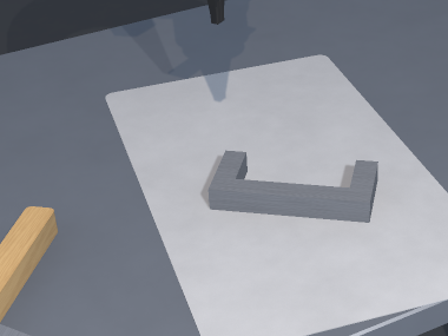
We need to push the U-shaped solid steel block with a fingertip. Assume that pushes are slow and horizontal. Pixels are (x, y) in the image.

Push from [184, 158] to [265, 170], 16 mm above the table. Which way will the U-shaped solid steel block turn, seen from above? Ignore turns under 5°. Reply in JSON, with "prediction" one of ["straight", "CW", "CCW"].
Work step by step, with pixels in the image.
In the image, it goes mostly right.
The center of mass is at [292, 191]. Projected to the push's height, it's at [292, 186].
The push's line passes above the center of mass.
Pushing right, above the center of mass, turns it clockwise.
Answer: {"prediction": "CW"}
